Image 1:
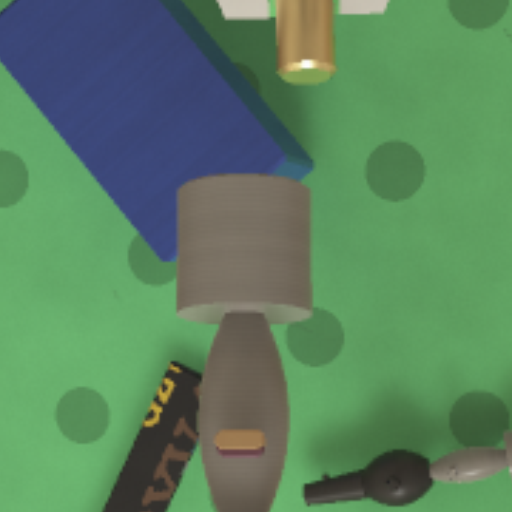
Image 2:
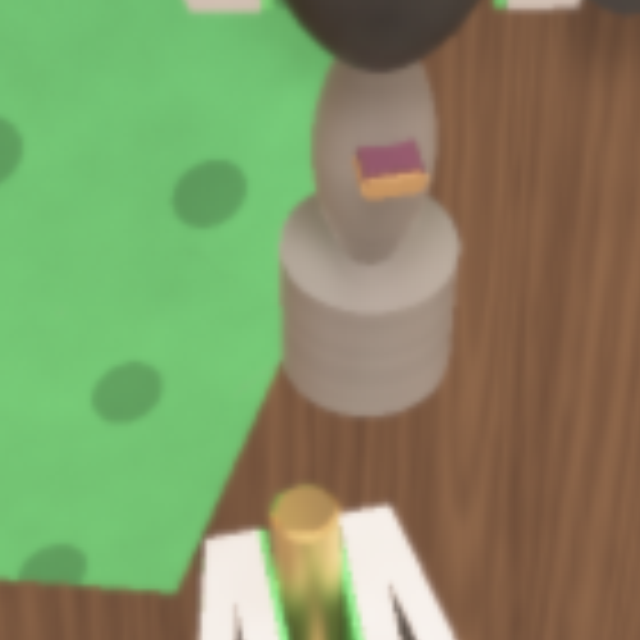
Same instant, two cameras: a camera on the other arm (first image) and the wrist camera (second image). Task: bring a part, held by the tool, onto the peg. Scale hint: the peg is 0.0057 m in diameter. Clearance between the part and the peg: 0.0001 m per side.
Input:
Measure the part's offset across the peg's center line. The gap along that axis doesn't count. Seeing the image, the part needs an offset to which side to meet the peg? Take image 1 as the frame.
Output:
The right

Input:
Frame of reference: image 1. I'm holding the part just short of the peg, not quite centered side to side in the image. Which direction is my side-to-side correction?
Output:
Rightward.

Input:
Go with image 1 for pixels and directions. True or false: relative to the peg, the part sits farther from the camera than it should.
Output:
True

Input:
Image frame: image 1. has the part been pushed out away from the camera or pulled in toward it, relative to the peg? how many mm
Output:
pushed out away from the camera, 8.1 mm

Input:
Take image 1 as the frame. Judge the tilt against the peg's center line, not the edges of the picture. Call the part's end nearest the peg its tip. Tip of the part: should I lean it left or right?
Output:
Left.

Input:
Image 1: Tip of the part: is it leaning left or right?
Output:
Right.
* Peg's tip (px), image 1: (307, 76)
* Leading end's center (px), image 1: (244, 190)
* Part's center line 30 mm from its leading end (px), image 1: (243, 486)
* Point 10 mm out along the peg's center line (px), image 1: (311, 176)
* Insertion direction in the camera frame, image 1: [-0.04, -0.99, 0.14]
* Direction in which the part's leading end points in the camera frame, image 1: [0.00, -0.99, 0.15]
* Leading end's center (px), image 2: (364, 351)
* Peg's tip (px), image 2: (305, 509)
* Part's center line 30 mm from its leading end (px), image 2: (376, 77)
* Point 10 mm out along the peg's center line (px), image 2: (301, 435)
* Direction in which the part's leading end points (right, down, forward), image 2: [-0.01, 0.56, 0.83]
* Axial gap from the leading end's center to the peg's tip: 9.0 mm
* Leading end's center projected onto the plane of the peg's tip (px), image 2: (365, 420)
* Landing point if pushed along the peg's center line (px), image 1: (242, 104)
